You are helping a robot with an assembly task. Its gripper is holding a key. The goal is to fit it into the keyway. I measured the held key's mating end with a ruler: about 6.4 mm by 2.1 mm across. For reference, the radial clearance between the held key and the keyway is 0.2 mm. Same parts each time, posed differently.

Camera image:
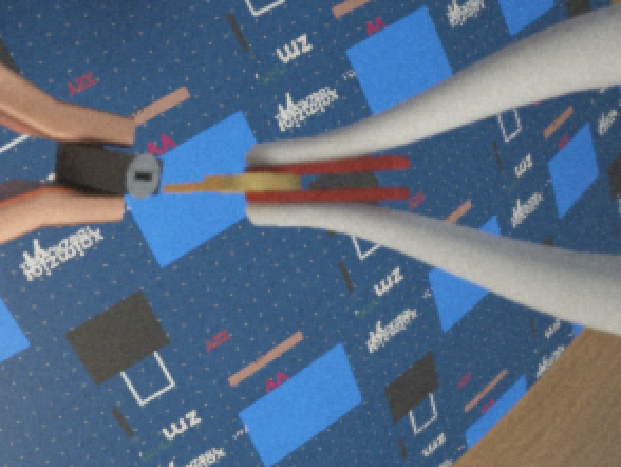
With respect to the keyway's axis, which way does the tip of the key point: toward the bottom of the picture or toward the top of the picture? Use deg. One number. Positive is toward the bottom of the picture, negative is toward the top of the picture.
+9

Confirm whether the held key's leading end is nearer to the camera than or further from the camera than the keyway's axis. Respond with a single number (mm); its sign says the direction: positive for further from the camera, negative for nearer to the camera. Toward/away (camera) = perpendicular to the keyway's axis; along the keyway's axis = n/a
+2

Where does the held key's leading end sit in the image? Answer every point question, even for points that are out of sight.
(168, 189)

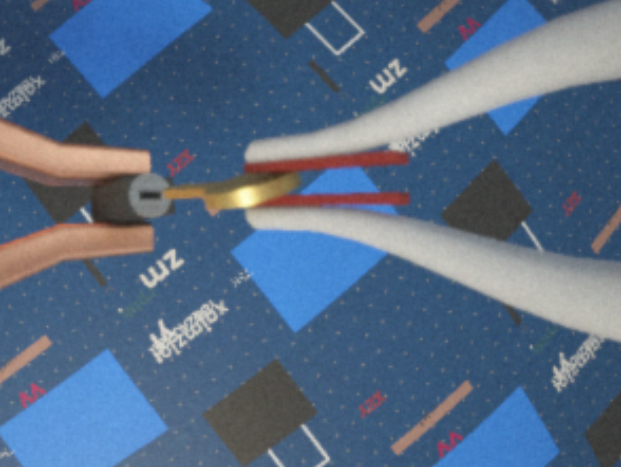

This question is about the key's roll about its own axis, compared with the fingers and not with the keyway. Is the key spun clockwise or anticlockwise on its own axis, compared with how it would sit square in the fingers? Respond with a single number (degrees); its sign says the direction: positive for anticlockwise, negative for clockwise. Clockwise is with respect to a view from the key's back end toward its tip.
+18

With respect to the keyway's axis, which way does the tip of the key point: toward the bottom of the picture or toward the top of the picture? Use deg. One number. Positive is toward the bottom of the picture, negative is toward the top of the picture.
-7

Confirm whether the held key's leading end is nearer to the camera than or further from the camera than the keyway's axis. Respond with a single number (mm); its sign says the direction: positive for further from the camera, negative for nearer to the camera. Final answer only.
+1

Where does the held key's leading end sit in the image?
(168, 191)

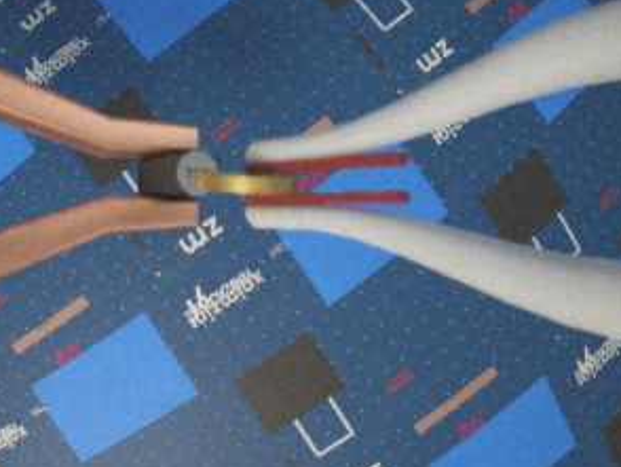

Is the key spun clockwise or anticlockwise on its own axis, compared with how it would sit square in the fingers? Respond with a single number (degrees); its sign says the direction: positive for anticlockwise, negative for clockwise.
0

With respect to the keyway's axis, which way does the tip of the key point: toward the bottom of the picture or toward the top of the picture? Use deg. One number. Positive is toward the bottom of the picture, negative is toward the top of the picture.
-5

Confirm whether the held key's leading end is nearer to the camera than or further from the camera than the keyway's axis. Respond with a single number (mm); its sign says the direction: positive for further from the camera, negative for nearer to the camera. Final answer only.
-2

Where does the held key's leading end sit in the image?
(197, 173)

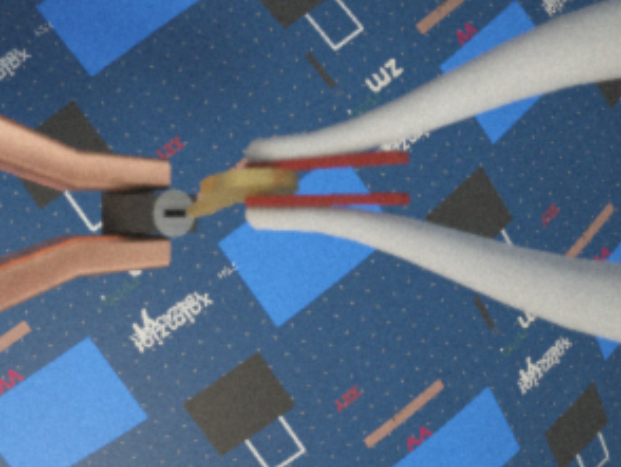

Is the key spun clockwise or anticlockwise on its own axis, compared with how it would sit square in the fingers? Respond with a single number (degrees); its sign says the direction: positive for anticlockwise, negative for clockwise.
0

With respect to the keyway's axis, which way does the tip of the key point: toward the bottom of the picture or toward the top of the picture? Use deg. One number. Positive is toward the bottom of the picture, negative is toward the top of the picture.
+9

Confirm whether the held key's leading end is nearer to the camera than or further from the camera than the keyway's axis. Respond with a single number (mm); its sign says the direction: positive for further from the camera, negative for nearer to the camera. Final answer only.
+6

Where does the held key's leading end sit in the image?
(195, 213)

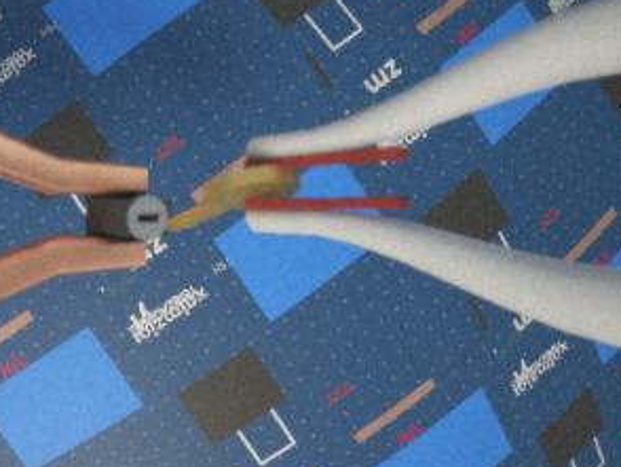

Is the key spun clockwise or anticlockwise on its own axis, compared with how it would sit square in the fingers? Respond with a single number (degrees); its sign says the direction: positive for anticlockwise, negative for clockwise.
0

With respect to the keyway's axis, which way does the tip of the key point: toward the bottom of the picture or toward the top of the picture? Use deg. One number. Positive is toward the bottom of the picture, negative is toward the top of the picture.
+17

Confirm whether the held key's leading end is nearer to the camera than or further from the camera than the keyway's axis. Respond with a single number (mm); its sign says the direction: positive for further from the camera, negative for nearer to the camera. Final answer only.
+2

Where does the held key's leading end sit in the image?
(172, 227)

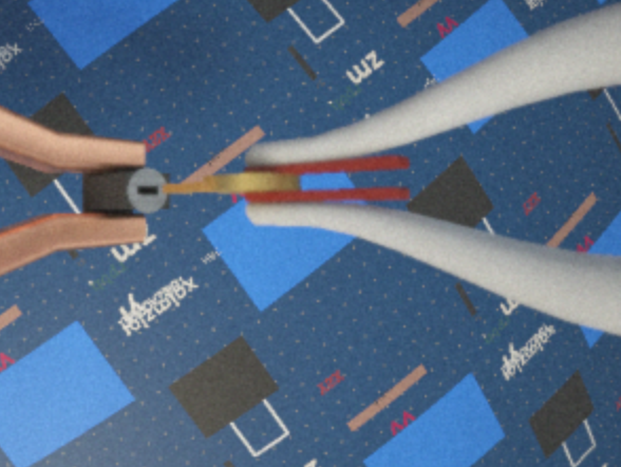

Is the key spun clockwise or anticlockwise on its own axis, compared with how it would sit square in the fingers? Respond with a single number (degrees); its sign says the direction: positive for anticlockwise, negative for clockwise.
0

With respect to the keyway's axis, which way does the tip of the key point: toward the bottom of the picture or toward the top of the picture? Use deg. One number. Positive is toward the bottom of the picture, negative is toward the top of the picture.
0

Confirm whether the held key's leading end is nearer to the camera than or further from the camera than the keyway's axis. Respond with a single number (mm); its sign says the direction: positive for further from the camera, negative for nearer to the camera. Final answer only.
0

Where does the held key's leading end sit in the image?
(168, 189)

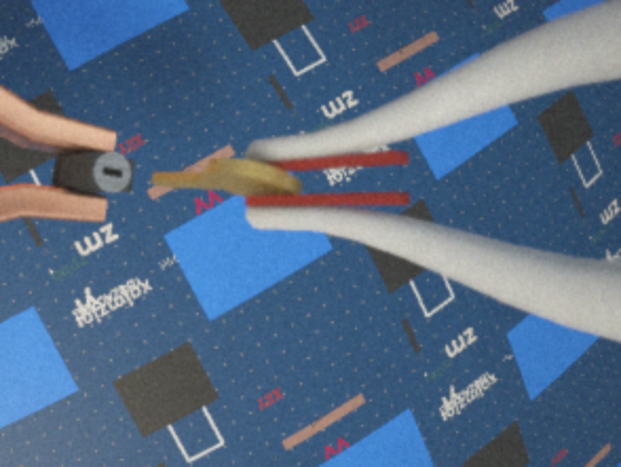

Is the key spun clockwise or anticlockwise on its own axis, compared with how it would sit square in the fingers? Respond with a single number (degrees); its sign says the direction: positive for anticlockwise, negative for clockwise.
-17

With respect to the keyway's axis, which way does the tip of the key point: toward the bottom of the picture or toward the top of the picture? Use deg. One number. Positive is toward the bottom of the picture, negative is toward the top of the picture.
-2

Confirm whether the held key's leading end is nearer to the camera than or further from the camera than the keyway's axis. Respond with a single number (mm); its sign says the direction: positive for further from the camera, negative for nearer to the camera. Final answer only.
-2

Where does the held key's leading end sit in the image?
(155, 180)

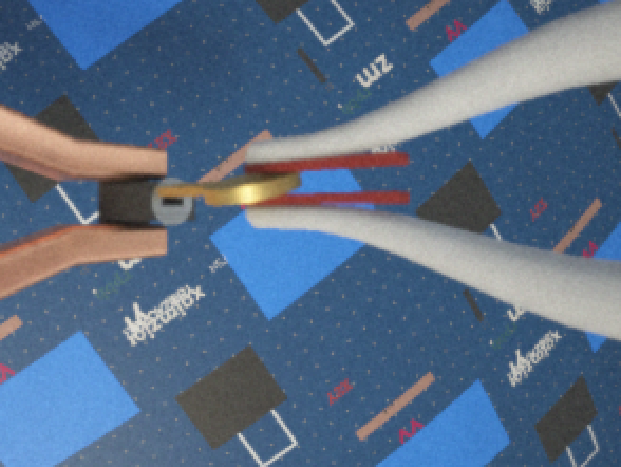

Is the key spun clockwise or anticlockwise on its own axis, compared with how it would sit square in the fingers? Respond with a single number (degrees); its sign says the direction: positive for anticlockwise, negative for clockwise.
+15

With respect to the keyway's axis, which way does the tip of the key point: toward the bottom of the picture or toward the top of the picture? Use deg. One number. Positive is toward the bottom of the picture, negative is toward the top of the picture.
0

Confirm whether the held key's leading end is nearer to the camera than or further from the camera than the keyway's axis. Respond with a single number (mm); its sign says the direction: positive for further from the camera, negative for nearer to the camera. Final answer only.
-3

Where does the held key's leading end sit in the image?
(161, 190)
